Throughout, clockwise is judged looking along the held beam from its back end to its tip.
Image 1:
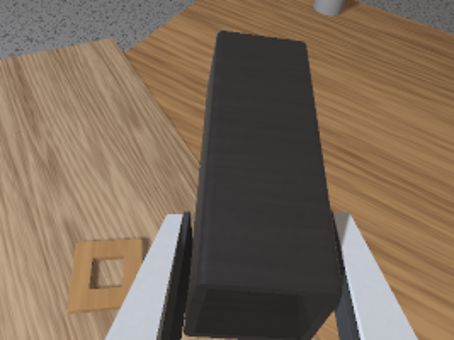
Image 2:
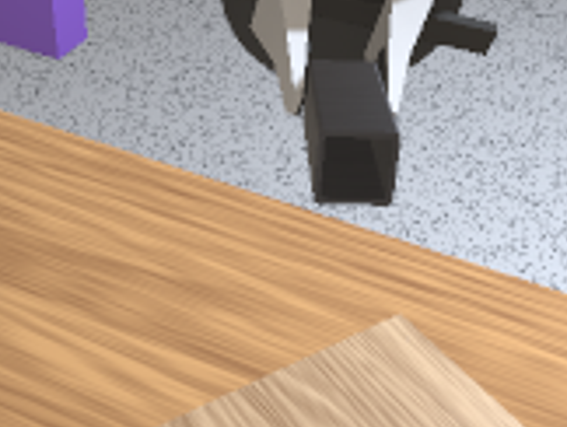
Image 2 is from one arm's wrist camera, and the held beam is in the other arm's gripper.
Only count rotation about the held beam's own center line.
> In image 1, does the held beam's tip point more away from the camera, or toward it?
away
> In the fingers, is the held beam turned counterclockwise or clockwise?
clockwise
